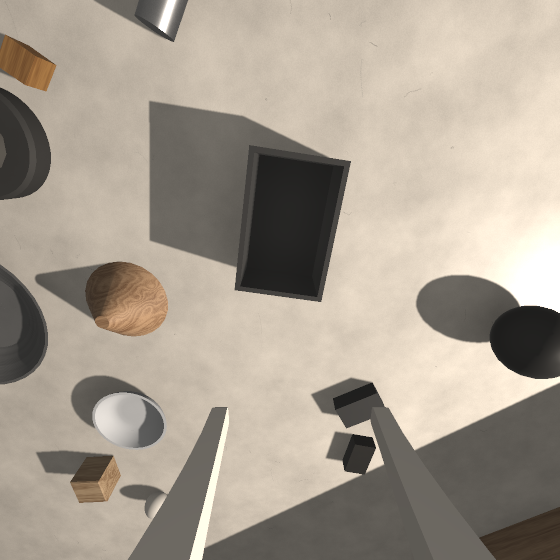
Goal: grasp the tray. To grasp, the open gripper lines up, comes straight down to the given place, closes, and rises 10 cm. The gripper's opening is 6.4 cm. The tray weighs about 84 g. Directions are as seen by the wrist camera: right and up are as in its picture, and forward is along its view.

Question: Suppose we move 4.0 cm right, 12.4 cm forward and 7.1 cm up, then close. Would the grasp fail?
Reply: No.

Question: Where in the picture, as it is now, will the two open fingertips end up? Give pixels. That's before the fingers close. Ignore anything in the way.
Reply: [299, 267] and [374, 266]

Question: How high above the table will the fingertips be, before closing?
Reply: 3.4 cm

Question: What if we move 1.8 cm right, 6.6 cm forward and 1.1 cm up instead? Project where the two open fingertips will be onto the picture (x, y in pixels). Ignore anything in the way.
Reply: [271, 353] and [368, 353]

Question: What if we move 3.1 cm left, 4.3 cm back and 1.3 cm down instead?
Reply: [103, 516] and [310, 517]
